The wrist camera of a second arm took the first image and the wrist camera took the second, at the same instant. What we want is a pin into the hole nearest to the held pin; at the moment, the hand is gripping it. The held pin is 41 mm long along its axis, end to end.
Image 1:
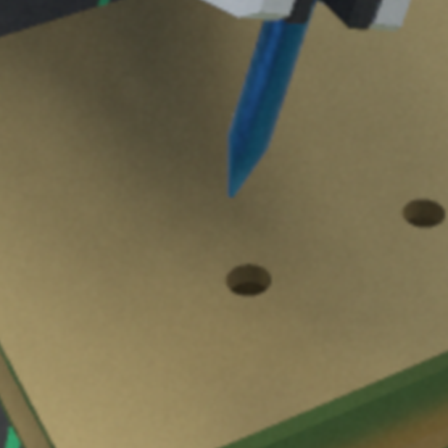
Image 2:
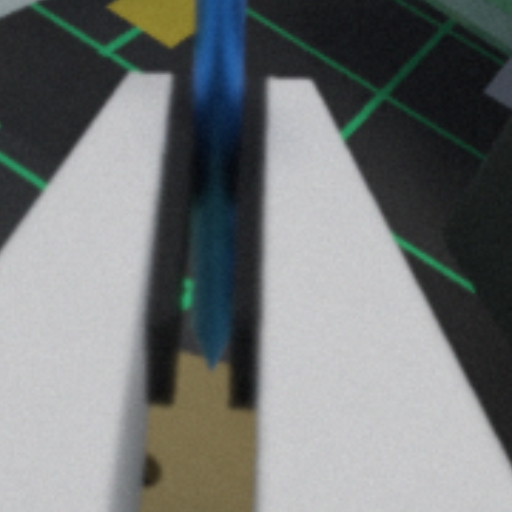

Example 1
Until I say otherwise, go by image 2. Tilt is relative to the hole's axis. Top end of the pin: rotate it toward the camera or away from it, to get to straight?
Away
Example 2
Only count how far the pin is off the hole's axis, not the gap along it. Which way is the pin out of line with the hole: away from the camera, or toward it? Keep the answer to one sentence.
It is out of line away from the camera.
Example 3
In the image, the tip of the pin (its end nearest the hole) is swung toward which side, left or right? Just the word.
right
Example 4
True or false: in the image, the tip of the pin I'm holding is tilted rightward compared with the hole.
True
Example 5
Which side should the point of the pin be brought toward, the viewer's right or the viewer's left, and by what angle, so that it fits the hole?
The viewer's left, 18°
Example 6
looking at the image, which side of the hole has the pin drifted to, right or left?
right
